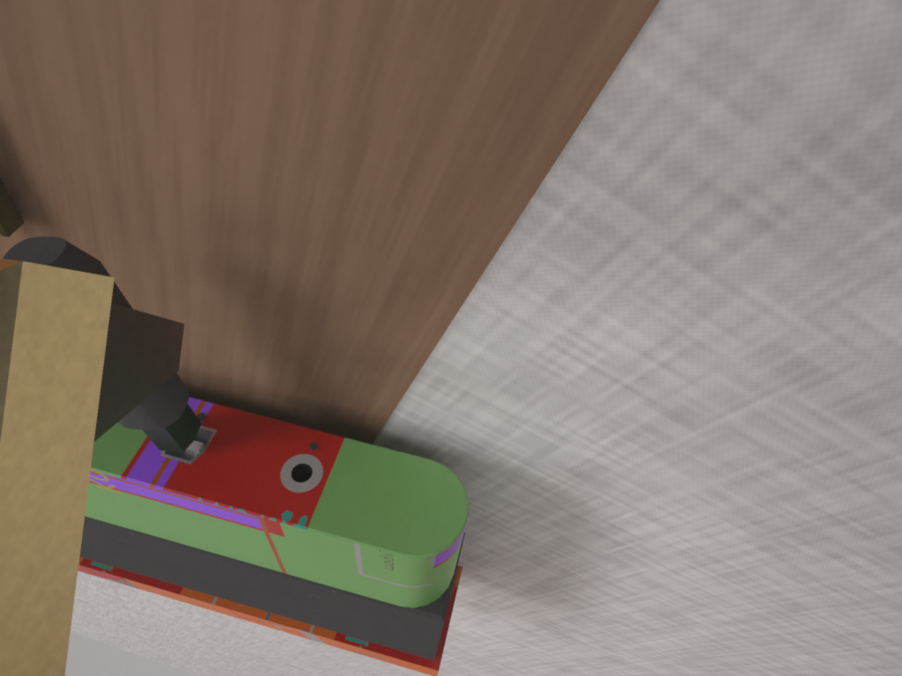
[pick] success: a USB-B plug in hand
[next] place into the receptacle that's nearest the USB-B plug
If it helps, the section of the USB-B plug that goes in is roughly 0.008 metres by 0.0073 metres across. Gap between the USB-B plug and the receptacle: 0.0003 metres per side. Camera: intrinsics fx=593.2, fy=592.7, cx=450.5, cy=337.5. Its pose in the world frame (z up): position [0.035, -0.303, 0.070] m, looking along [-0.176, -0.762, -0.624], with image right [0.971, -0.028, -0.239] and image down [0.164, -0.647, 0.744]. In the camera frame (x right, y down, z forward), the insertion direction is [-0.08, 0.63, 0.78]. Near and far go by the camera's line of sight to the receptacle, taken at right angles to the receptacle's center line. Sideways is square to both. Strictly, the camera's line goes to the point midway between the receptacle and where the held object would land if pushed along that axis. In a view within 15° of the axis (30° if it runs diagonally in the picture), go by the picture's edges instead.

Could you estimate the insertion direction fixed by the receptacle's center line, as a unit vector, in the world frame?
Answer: [-0.11, -0.99, 0.00]
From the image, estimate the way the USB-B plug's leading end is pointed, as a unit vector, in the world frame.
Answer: [0.04, -1.00, 0.00]
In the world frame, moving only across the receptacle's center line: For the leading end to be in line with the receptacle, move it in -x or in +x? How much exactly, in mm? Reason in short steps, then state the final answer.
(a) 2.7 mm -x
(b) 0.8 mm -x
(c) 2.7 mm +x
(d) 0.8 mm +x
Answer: Move right ≈ 0.9 mm, along [0.62, -0.07, -0.78]
Move away from the camera ≈ -0.3 mm, along [-0.78, 0.08, -0.62]
x: 0.9 × 0.62 + -0.3 × -0.78 = 0.8 mm
Answer: d
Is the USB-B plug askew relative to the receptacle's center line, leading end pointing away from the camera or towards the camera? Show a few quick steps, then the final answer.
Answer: If it were straight, the USB-B plug would be seen about 35° from end-on
It's seen about 41° from end-on
Its tail end leans 41 - 35 = 6° away from the camera, so its leading end points towards the camera
Answer: Towards
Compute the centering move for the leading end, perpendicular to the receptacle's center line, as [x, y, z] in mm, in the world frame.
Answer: [0.7, -0.1, -0.5]
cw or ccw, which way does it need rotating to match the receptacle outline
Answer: cw
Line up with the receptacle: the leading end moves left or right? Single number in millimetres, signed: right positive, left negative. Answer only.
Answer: 0.9
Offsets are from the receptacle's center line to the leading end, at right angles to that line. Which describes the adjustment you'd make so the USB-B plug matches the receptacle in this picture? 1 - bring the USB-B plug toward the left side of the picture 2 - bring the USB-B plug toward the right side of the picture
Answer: 2
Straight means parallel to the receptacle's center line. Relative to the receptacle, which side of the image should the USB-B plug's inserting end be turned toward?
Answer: Left
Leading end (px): [178, 437]
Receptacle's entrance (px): [186, 442]
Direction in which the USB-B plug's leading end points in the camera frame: [0.06, 0.65, 0.76]
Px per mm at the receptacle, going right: 4.9
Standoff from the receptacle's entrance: 2.8 mm
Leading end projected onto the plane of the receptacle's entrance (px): [182, 443]
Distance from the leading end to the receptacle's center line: 0.9 mm
